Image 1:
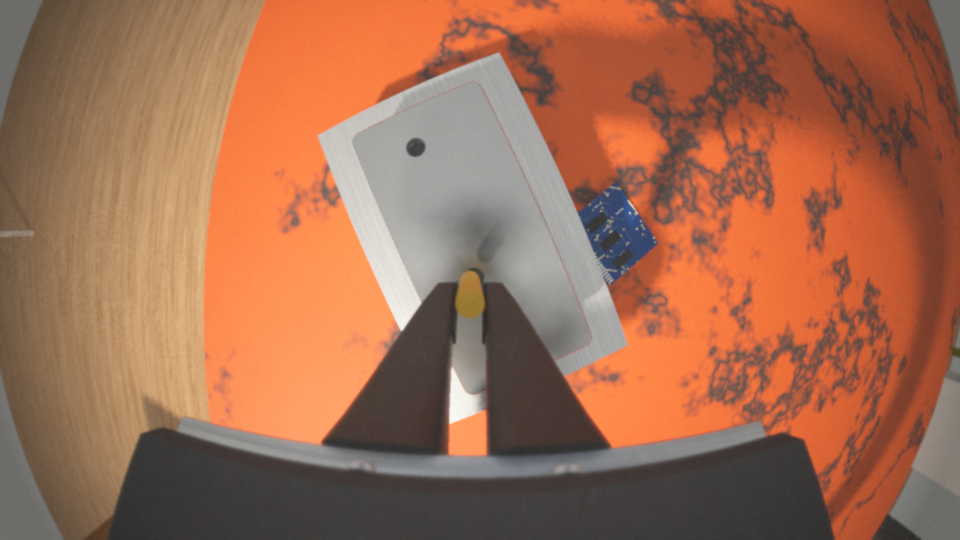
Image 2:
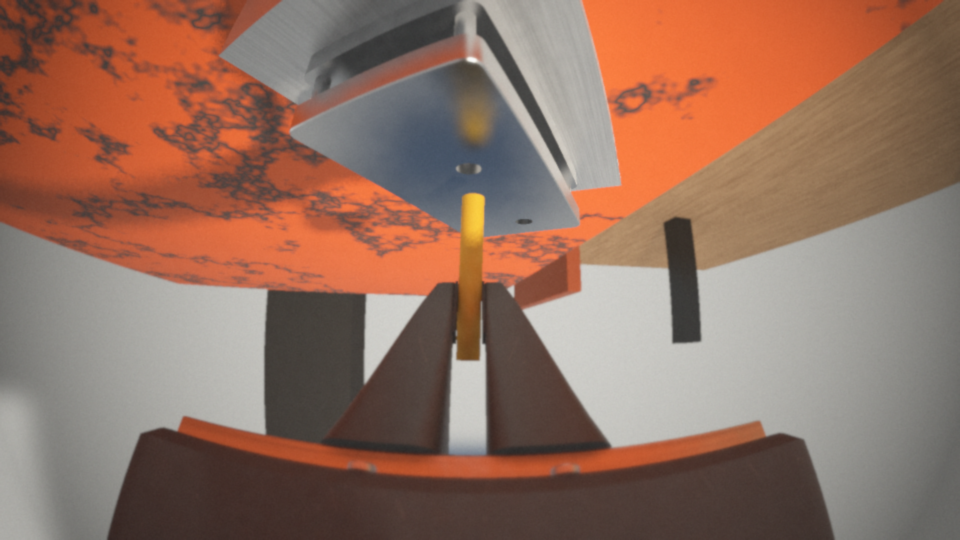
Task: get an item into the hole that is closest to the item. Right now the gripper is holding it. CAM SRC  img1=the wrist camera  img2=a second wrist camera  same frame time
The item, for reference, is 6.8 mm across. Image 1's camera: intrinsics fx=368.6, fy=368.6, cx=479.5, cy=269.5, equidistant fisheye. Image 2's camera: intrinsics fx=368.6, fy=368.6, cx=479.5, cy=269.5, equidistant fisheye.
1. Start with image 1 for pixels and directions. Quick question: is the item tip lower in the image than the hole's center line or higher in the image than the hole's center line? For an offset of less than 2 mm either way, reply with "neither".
neither
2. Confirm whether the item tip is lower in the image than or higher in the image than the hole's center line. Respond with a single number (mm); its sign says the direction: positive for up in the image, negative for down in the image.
0.2
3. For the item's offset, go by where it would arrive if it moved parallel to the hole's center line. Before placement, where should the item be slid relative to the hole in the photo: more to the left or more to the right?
It should be slid more to the right.
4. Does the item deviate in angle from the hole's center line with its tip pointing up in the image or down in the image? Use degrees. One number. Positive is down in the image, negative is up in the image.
0.1
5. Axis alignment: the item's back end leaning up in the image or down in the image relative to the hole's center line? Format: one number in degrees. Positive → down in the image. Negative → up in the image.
-0.1
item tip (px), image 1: (469, 280)
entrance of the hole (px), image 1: (474, 277)
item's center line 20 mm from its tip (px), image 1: (469, 287)
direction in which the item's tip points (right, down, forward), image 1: [-0.03, -0.09, 1.00]
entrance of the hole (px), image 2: (468, 168)
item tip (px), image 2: (473, 197)
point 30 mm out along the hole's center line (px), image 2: (467, 261)
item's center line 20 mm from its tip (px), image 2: (471, 261)
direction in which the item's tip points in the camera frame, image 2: [0.03, -0.98, 0.19]
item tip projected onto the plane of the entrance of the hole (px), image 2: (473, 169)
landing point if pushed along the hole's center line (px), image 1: (470, 277)
